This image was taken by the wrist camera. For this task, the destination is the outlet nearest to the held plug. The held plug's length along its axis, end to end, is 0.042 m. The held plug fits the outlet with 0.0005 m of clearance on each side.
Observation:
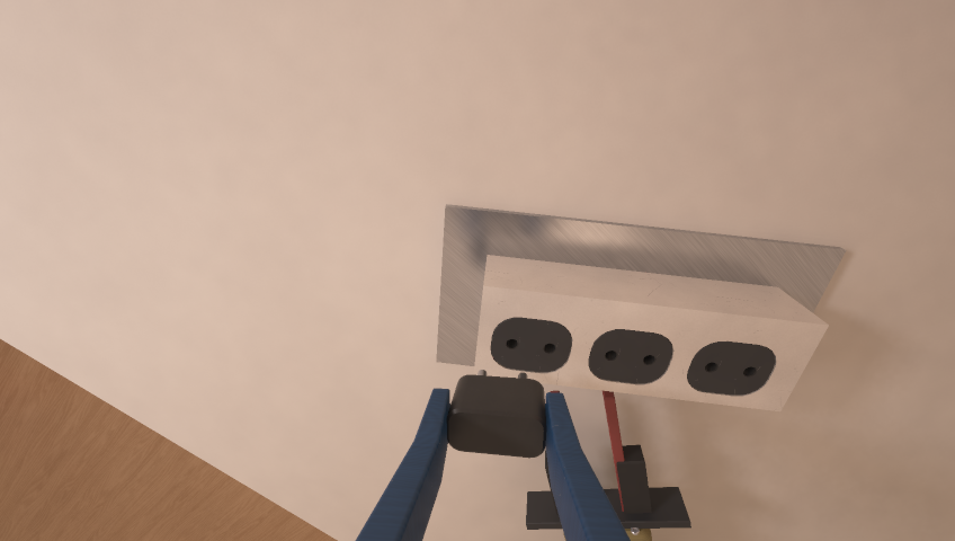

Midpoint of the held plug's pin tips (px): (502, 374)
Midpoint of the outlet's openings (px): (530, 346)
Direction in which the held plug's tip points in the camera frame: [0.12, -0.29, 0.95]
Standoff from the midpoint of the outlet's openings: 17.1 mm
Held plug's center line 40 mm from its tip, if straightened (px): (501, 443)
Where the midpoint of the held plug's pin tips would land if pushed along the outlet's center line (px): (502, 352)
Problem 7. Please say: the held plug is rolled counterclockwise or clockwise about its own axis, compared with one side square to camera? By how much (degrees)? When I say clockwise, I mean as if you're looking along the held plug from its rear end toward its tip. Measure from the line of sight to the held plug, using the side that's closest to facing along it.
Counterclockwise, 5 degrees
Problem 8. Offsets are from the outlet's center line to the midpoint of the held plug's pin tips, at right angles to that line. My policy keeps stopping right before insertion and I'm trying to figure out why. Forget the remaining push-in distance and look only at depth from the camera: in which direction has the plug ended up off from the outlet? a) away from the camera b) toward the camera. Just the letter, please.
a
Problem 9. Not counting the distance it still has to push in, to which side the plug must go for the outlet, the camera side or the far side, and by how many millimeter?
To the camera side, 3.4 mm.
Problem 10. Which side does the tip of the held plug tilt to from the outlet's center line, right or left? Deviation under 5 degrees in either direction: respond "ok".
ok
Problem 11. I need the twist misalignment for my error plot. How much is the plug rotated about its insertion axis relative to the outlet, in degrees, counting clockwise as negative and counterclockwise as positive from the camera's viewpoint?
6°
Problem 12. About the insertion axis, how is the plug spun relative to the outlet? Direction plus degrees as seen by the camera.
CCW 6°
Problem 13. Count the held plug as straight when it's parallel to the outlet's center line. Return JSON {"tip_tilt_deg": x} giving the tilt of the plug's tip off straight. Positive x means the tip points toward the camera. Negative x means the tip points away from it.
{"tip_tilt_deg": -8}
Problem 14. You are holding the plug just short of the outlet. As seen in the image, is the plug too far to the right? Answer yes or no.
No
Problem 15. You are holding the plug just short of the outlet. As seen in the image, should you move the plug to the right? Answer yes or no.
Yes
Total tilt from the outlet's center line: 9 degrees
